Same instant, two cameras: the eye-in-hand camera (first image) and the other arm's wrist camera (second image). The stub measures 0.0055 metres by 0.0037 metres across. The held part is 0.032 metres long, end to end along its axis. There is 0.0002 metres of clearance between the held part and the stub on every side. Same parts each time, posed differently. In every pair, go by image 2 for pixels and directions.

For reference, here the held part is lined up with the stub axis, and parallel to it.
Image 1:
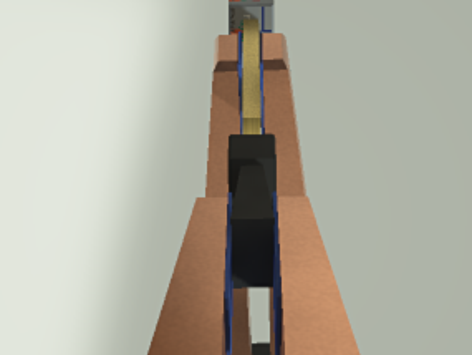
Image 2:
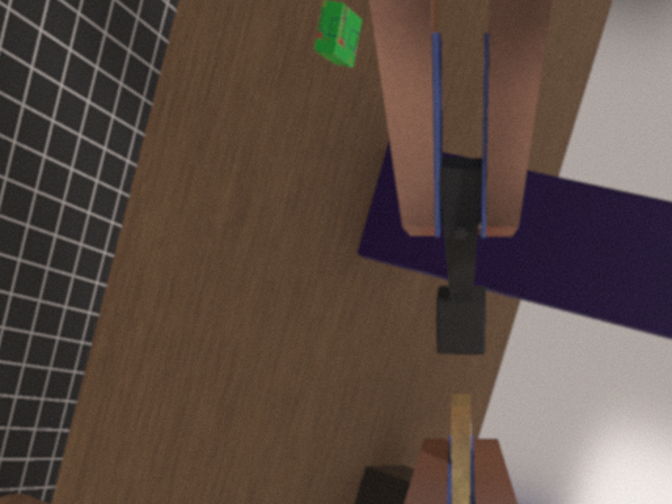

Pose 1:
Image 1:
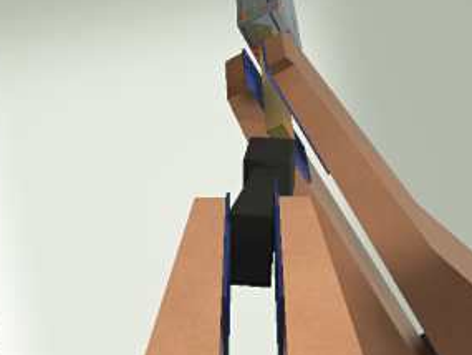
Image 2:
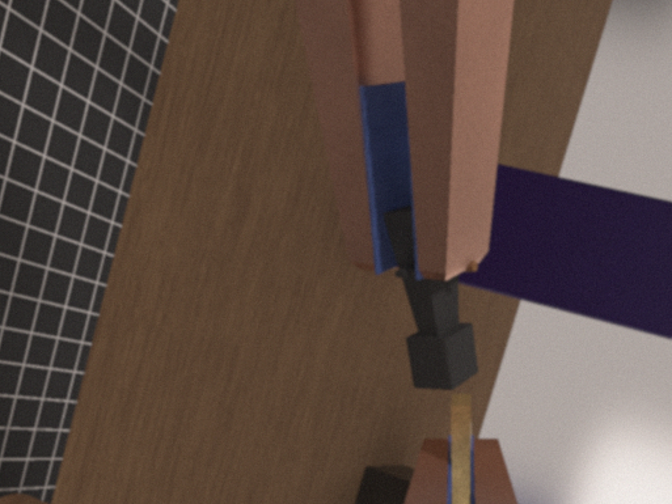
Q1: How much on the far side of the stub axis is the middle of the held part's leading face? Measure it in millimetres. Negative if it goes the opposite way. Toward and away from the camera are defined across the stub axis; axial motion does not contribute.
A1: -1.4
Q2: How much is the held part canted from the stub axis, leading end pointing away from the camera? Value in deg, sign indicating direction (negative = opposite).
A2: -5
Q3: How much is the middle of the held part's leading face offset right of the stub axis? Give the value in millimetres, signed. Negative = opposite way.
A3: -2.8
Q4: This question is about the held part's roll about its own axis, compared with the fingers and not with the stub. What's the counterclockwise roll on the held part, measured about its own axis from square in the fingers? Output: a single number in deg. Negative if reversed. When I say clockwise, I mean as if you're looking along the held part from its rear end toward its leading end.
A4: 0
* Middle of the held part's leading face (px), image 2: [446, 380]
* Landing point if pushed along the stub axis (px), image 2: [446, 402]

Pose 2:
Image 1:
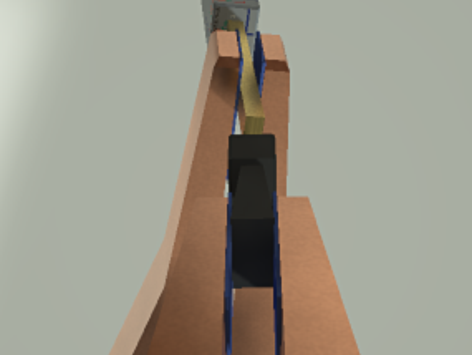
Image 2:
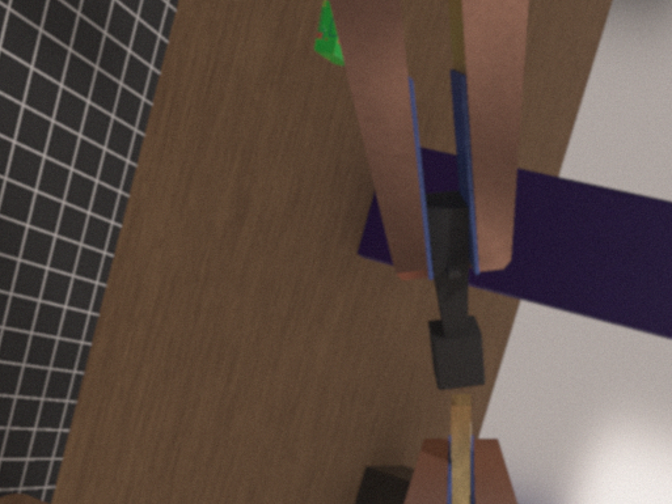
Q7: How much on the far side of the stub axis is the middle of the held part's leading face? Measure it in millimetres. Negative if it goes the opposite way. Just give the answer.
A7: -3.1
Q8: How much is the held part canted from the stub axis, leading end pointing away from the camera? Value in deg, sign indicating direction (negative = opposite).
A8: 2
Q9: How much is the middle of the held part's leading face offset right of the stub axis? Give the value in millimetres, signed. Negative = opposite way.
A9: -0.5
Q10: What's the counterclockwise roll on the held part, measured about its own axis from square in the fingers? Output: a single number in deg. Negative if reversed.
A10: 0
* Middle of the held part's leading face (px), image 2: [458, 376]
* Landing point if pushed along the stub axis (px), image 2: [458, 406]
